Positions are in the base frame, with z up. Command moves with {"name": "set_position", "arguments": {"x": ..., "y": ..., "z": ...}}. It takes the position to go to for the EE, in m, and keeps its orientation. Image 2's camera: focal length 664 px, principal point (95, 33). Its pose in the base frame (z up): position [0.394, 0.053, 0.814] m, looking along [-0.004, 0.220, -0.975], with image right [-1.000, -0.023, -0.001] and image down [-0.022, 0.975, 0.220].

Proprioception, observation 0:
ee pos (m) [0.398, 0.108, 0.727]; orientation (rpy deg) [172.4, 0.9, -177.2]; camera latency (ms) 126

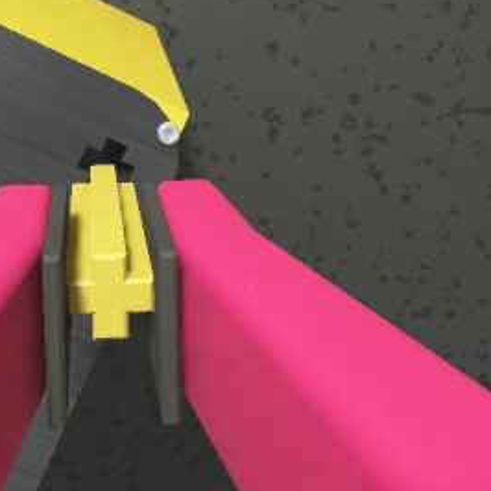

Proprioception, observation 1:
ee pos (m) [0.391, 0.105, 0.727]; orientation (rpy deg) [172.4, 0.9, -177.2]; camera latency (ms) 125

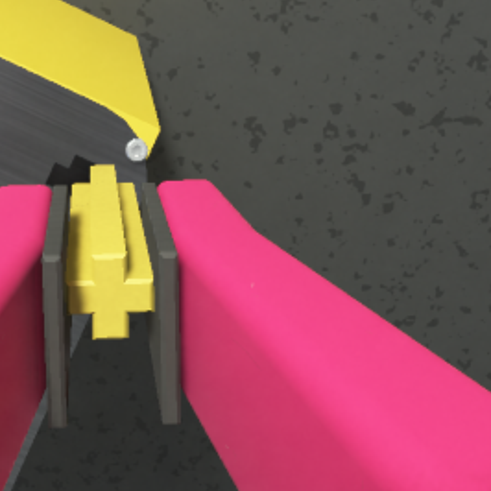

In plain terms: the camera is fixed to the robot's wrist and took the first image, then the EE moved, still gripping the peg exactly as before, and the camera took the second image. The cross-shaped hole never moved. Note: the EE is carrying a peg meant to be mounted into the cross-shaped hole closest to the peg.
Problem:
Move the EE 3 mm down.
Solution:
{"name": "set_position", "arguments": {"x": 0.391, "y": 0.105, "z": 0.724}}
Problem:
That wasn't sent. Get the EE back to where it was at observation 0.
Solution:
{"name": "set_position", "arguments": {"x": 0.398, "y": 0.108, "z": 0.727}}
